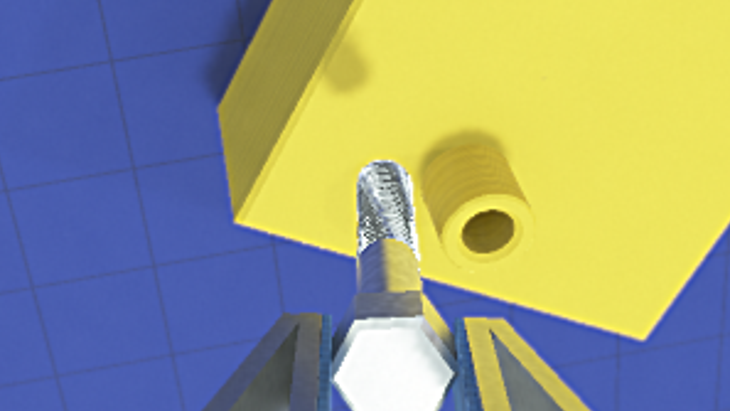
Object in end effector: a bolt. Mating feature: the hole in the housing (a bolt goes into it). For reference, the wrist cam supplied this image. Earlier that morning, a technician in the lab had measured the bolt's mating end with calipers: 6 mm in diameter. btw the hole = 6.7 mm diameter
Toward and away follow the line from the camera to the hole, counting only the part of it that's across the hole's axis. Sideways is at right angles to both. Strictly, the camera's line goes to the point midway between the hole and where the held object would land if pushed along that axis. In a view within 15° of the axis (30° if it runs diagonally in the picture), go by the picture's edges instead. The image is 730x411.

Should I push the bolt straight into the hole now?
No. Tilt the bolt's rear end 6° right and 17° farther from the camera, pivoting on its tip. Move the bolt 9 mm right and 18 mm farther from the camera. Then push it straight in.
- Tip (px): (383, 183)
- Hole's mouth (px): (490, 236)
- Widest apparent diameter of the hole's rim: 56 px
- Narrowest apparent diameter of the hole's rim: 42 px
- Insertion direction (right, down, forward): [-0.13, -0.43, 0.89]
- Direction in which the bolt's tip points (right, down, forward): [0.06, -0.21, 0.98]
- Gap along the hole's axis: 5 mm
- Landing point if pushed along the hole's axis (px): (374, 154)
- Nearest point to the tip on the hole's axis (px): (502, 265)
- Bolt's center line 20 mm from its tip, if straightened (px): (428, 313)
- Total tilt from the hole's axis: 18°
